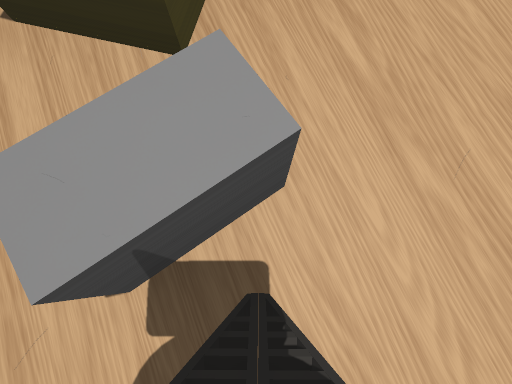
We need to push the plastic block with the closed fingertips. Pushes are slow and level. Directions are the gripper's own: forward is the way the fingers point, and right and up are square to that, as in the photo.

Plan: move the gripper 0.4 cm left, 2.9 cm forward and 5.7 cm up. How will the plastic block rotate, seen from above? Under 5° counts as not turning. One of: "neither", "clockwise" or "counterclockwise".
counterclockwise

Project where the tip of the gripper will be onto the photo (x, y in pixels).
[250, 166]

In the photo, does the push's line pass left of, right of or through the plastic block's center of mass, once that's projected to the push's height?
Right of it
